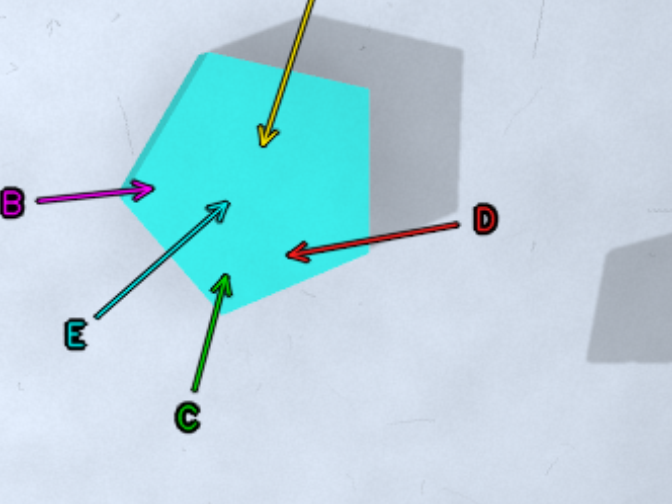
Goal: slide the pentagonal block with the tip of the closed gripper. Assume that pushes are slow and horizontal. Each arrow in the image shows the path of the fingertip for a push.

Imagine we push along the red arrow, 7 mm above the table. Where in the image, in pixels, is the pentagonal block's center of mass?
(251, 182)

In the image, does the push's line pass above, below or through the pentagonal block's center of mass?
Below it

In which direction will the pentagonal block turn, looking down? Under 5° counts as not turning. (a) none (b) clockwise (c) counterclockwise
b
